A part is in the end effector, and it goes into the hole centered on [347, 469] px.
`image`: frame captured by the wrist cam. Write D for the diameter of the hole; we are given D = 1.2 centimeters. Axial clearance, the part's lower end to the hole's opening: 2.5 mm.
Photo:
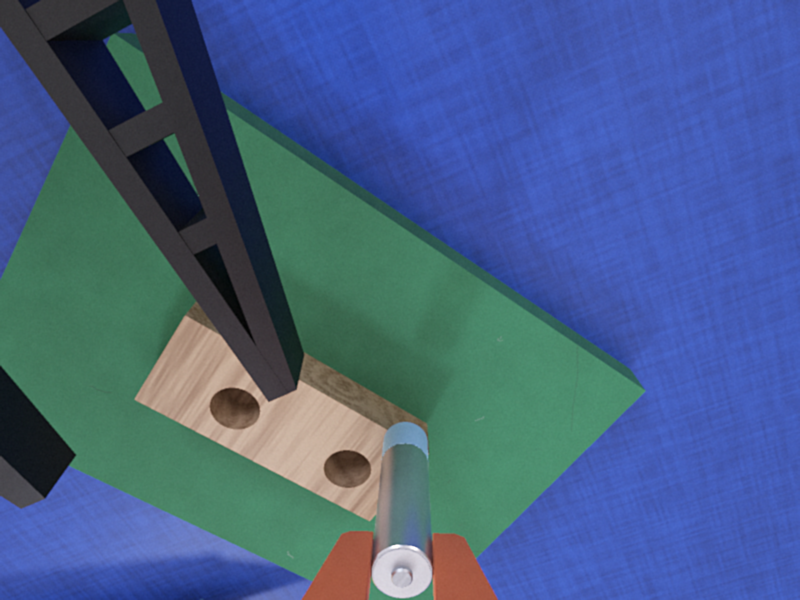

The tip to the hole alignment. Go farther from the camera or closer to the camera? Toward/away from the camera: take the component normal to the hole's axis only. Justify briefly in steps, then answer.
Tip at (405, 441), hole at (347, 469)
Gap along the axis ≈ 2.5 mm
Pushed straight in, it lands at (405, 434)
Its miss has a component of 37.4 px closer to the camera
Scale that way ≈ 3.27 px/mm
Offset = 37.4 / 3.27 = 11.4 mm
Answer: Farther
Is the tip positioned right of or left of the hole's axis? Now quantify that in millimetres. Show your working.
Tip at (405, 441), hole at (347, 469)
Gap along the axis ≈ 2.5 mm
Pushed straight in, it lands at (405, 434)
Its miss has a component of 55.7 px right
Scale that way ≈ 4.05 px/mm
Offset = 55.7 / 4.05 = 13.8 mm
Answer: 13.8 mm right
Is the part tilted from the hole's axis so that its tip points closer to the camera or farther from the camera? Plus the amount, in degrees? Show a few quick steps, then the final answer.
Tip at (405, 441)
30 mm back along its center line: (403, 520)
If it were straight, that would be at (406, 539)
The difference has a component of 17.3 px closer to the camera
At about 3.96 px/mm, that's 17.3 / 3.96 = 4.4 mm
Its rear end leans asin(4.4 / 30) = 8° that way, so its tip points farther from the camera
Answer: 8 degrees farther
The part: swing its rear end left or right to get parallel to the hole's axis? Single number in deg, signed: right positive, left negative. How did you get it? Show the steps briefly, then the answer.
Tip at (405, 441)
30 mm back along its center line: (403, 520)
If it were straight, that would be at (406, 539)
The difference has a component of 4.8 px left
At about 5.23 px/mm, that's 4.8 / 5.23 = 0.9 mm
Its rear end leans asin(0.9 / 30) = 2° that way, so its tip points right
Answer: 2
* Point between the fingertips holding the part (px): (402, 541)
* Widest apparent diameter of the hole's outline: 48 px
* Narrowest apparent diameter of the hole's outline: 38 px
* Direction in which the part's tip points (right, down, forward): [0.01, -0.26, 0.96]
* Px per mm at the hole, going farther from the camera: 3.2
